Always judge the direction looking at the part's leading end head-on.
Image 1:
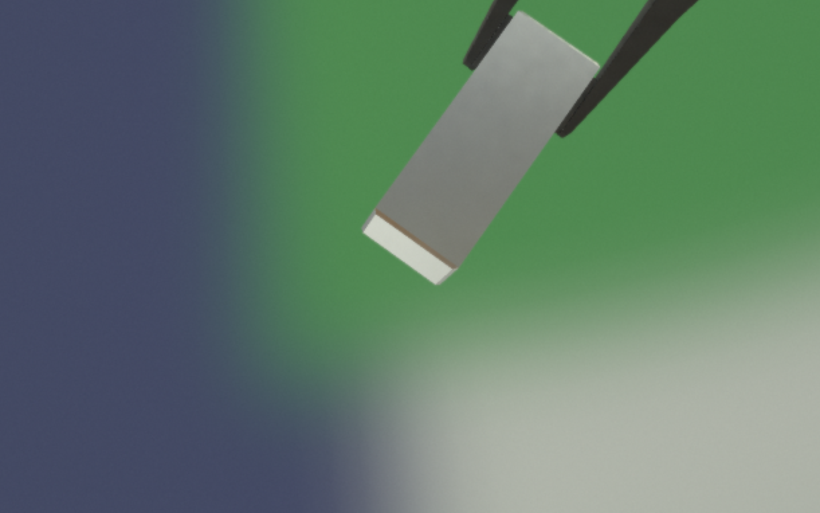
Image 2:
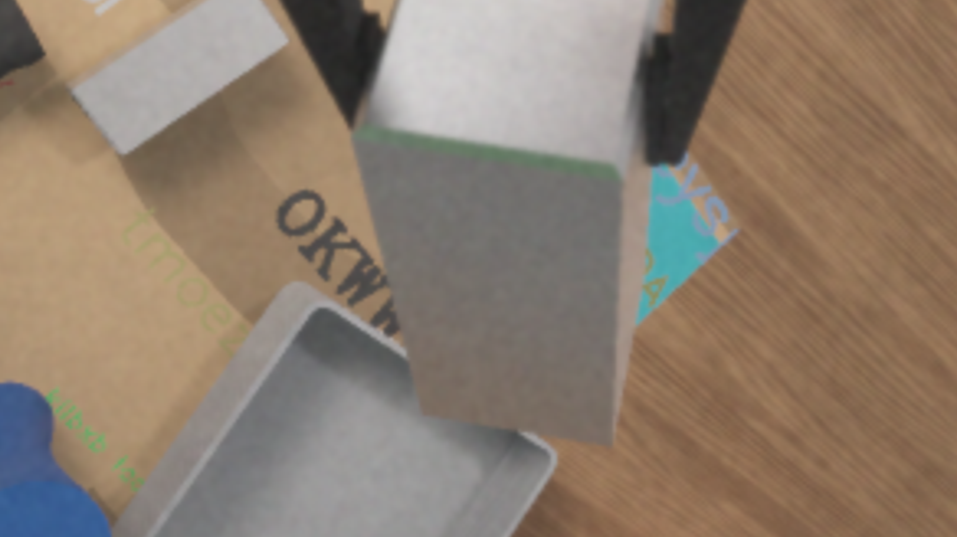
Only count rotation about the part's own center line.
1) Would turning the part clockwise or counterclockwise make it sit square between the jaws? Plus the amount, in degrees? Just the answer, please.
Clockwise, 6°
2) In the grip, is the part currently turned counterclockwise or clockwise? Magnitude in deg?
Counterclockwise, 6°
